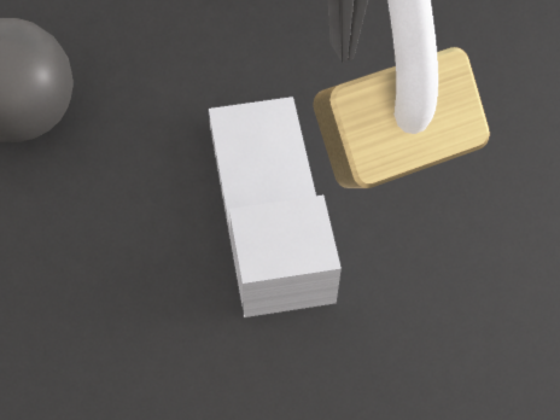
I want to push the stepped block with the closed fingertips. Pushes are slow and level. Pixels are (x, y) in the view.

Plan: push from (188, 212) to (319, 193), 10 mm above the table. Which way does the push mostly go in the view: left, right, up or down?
right

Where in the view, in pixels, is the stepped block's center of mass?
(274, 217)

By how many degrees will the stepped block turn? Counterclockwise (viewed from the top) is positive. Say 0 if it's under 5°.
-43
